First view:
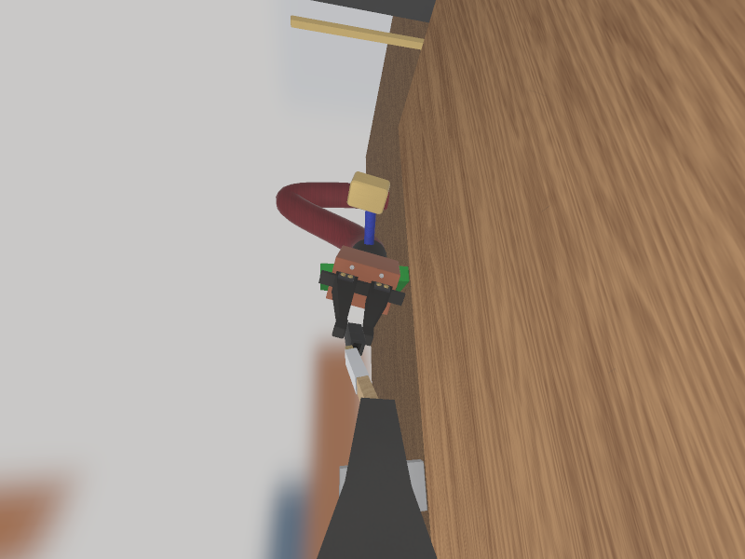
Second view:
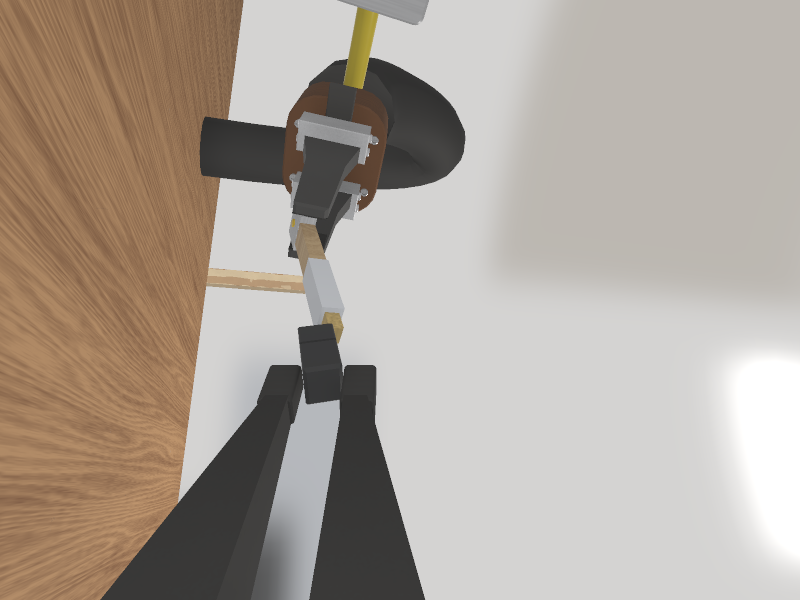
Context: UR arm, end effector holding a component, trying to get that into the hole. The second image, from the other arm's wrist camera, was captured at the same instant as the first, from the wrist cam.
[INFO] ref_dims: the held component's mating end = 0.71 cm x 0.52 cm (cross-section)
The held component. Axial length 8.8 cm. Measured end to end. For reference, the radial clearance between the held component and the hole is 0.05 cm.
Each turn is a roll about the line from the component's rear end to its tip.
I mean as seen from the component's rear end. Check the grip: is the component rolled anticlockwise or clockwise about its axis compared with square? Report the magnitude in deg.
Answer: anticlockwise, 6°
